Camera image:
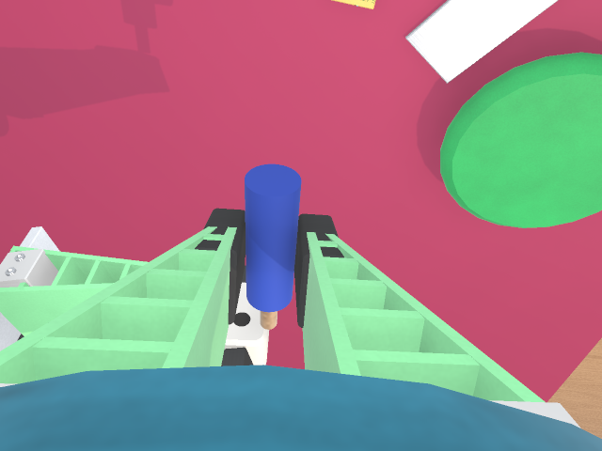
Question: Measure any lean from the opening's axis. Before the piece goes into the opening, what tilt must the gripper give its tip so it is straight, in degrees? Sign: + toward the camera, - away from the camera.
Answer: -2°
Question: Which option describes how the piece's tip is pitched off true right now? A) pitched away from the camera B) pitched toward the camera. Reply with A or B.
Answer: B
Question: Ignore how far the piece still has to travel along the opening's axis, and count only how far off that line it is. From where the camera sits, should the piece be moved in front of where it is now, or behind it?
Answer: behind
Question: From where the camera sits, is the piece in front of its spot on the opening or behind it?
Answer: in front
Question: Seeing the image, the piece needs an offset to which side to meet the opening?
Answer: The left
